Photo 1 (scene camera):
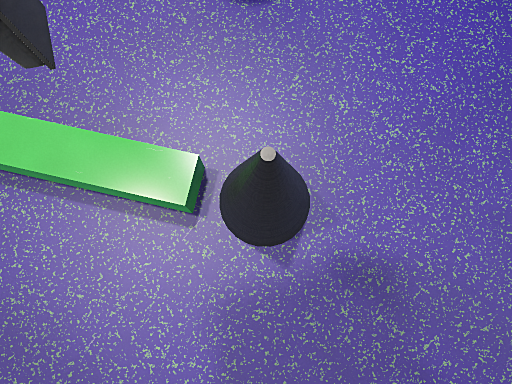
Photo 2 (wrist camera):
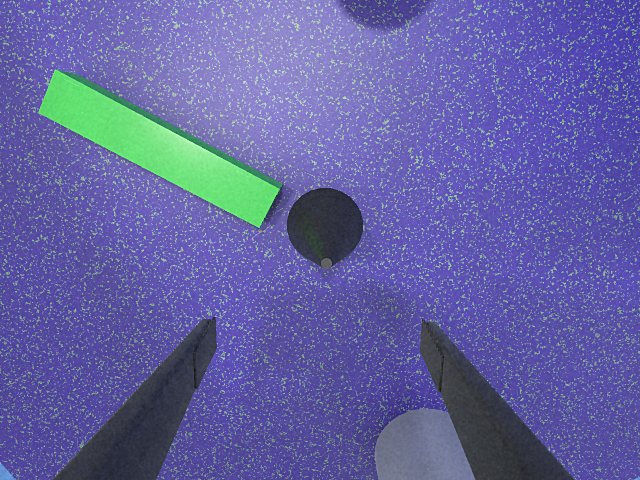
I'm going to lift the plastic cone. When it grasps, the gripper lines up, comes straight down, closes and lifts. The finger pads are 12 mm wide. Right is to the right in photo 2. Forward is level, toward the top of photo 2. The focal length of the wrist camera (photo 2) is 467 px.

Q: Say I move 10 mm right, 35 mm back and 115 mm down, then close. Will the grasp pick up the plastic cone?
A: No
